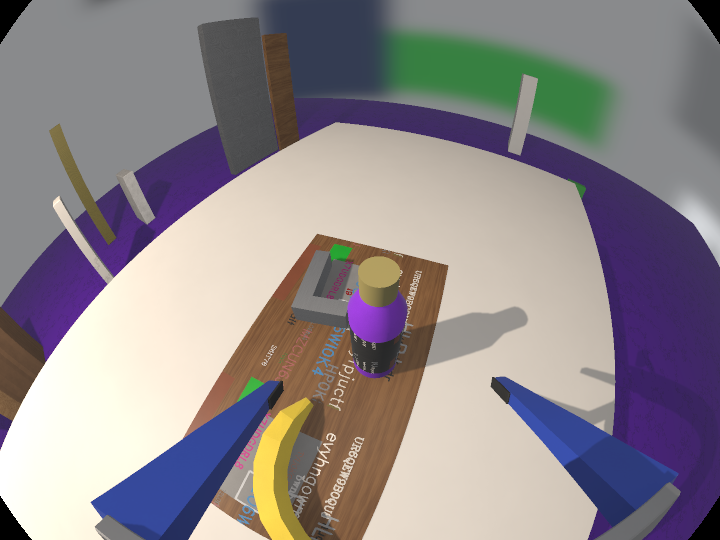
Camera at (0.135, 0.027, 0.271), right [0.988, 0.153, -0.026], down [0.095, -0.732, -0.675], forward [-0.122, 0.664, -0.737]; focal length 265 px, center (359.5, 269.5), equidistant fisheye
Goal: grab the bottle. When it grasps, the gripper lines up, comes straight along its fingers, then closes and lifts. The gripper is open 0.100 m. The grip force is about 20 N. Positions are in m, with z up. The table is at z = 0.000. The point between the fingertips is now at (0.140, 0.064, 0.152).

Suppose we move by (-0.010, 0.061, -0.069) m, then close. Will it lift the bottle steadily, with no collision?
No.

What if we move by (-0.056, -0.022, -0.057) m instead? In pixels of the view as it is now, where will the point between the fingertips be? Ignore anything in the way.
(292, 430)

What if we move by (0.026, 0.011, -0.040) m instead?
(428, 394)

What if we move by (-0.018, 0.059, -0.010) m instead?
(368, 296)

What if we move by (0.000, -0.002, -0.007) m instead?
(388, 396)
